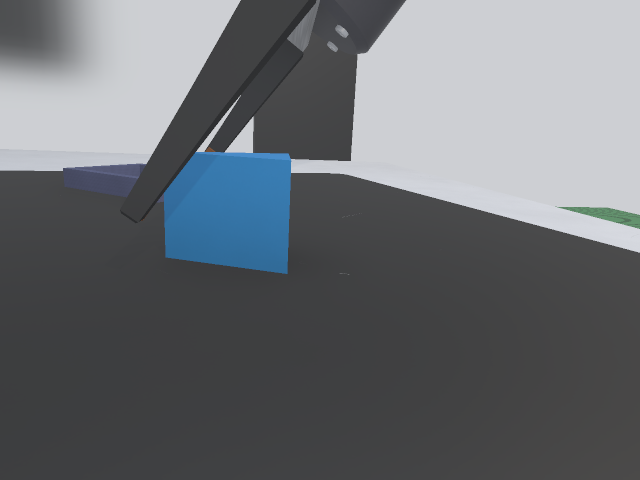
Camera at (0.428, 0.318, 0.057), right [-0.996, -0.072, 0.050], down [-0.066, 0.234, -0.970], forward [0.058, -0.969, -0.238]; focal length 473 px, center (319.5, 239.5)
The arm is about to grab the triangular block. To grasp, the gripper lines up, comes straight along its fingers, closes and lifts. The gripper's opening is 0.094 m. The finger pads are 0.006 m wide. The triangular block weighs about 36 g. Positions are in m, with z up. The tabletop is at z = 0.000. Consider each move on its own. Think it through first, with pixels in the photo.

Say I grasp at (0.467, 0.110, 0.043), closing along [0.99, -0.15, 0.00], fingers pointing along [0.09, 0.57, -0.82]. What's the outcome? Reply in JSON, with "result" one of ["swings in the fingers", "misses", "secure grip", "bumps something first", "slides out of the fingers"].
Open fingertips: (166, 147) and (370, 160)
Their height above the table: 0.043 m
Way in: clear.
The fingers overlap it by 0.002 m from their tips.
They meet a corner or a slope.
That's too steep for friction to hold.
Answer: {"result": "slides out of the fingers"}

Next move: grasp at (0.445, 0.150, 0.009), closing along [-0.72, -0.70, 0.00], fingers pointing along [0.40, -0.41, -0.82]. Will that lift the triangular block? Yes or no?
Open fingertips: (181, 276) and (387, 240)
Their height above the table: 0.009 m
Way in: clear.
Between the pads: nothing. They close 0.005 m to the side of it.
Answer: No

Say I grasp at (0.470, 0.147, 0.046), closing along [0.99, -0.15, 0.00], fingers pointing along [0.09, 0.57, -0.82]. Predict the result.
Open fingertips: (121, 142) and (366, 158)
Their height above the table: 0.046 m
Way in: clear.
Between the pads: nothing. They close 0.002 m to the side of it.
Answer: The fingers miss it, and close on air.

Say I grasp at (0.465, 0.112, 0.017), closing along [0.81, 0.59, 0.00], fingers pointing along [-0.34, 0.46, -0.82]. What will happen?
Open fingertips: (159, 217) and (352, 206)
Their height above the table: 0.017 m
Way in: clear.
The fingers overlap it by 0.010 m from their tips.
Width at the pads: 0.021 m
Once gripped, the pads press on it about 20° from head-on.
Weight: about 36 g
Center of mass: (247, 208)
The pads can hold that.
Answer: It's held firmly, and lifts cleanly.
